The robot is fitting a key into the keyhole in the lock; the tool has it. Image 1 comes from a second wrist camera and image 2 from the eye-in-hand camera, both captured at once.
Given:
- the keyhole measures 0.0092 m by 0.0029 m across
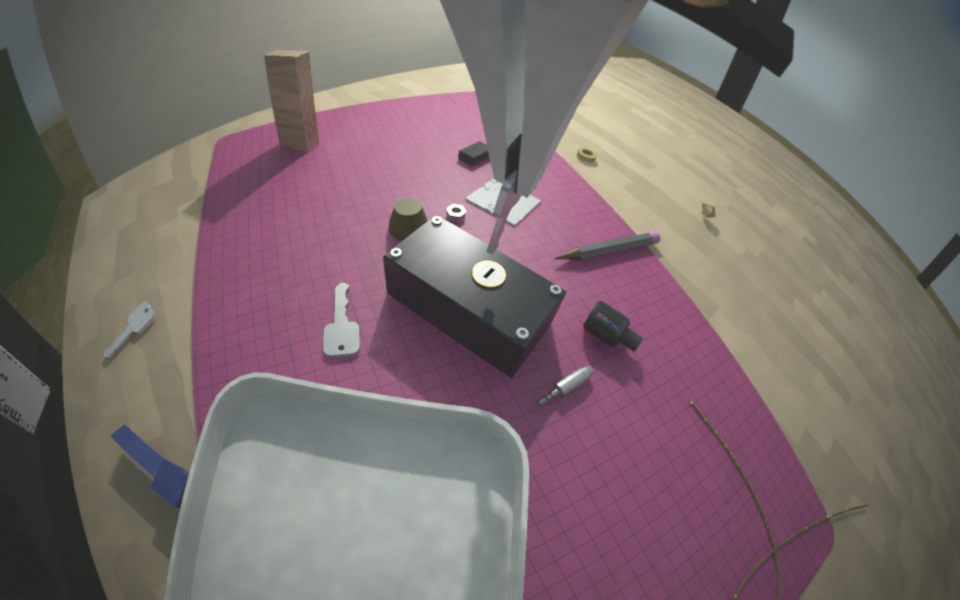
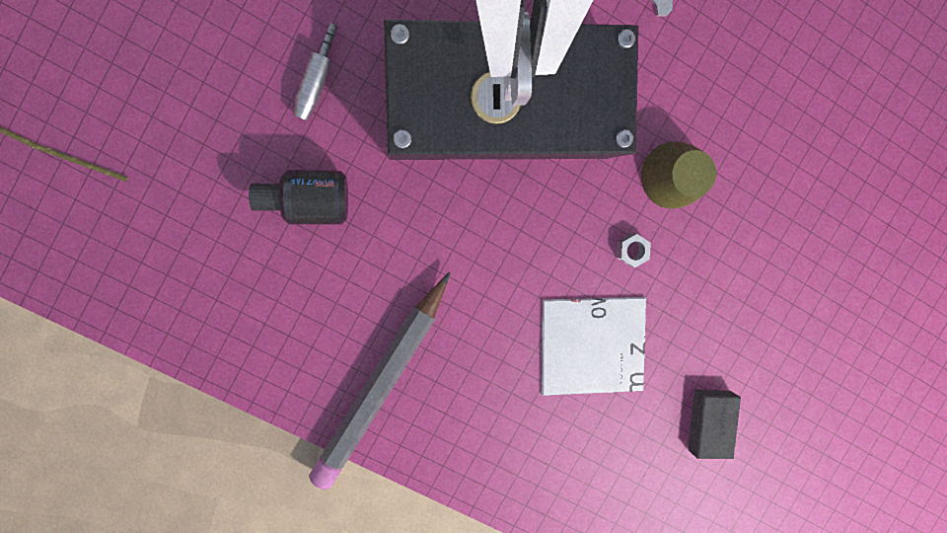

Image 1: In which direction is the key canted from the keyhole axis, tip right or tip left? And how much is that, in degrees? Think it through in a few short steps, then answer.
Tip at (491, 252)
30 mm back along its center line: (505, 210)
If it were straight, that would be at (500, 206)
The difference has a component of 5.6 px right
At about 2.18 px/mm, that's 5.6 / 2.18 = 2.6 mm
Its tail end leans asin(2.6 / 30) = 5° that way, so its tip points left
Answer: 5° left

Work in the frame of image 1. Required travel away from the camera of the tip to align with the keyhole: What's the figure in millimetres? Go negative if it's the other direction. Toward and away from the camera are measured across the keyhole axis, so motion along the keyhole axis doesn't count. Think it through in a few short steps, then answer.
Image 1: tip at (491, 252), keyhole at (489, 273)
Image 2: tip at (507, 88), keyhole at (496, 96)
Let g be the gap along the axis, d the offset away from image 1's camera, and s the offset to the right in image 1
s ≈ -1.1 mm
In image 1 it looks 10.9 mm out along the axis: 0.67 g + 0.74 d = 10.9
In image 2 it looks 0.7 mm across the axis (right is positive): 0.94 d - 0.33 s = 0.7
Solving: g = 15.9 mm, d = 0.4 mm
Answer: -0.4

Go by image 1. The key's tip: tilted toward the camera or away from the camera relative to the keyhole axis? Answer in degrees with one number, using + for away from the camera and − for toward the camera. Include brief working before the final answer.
Tip at (491, 252)
30 mm back along its center line: (505, 210)
If it were straight, that would be at (500, 206)
The difference has a component of 1.8 px toward the camera
At about 1.33 px/mm, that's 1.8 / 1.33 = 1.4 mm
Its tail end leans asin(1.4 / 30) = 3° that way, so its tip points away from the camera
Answer: 3

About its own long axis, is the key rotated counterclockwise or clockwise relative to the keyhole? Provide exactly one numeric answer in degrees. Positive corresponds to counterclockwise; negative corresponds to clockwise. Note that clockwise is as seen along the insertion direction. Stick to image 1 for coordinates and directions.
2

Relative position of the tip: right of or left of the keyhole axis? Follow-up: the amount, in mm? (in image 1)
1.1 mm left

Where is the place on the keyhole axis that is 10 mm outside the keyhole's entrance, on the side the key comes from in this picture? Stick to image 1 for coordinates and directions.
(491, 260)

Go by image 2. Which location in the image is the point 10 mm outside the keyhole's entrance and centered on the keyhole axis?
(501, 92)

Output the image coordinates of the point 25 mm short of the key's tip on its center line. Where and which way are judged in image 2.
(514, 73)

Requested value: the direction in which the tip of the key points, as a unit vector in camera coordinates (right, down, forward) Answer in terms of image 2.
[-0.02, -0.12, 0.99]

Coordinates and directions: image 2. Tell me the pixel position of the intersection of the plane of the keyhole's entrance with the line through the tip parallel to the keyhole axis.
(499, 96)

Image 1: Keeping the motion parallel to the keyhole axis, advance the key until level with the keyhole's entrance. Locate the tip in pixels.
(487, 272)
